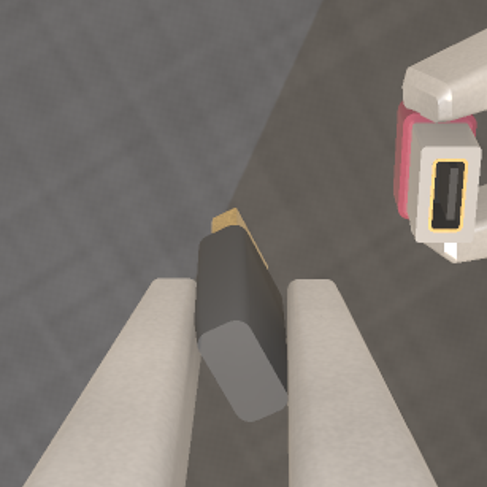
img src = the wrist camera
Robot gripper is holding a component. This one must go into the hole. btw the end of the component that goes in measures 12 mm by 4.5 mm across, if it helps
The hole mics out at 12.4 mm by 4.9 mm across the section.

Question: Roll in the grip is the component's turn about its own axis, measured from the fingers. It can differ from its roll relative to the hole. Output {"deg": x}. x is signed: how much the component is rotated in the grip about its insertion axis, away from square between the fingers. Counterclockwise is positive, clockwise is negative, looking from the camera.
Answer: {"deg": 26}

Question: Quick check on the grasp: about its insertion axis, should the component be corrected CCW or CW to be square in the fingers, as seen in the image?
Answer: CW

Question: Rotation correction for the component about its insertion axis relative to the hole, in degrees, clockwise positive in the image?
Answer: +26

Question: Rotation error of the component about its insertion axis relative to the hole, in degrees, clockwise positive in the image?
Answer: -26

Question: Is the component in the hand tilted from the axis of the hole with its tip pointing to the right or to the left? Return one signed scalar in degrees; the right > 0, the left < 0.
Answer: -2

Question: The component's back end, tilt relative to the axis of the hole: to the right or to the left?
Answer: Right

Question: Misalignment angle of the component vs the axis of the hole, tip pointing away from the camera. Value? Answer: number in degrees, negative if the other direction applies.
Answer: 1

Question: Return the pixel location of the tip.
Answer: (240, 242)

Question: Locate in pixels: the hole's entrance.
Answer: (447, 195)

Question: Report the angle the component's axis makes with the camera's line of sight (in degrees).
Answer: 23 degrees

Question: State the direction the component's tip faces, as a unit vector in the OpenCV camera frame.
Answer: [-0.01, -0.42, 0.91]

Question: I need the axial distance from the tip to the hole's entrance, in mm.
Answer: 10.4 mm

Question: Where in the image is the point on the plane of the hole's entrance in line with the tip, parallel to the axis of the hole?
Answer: (241, 218)
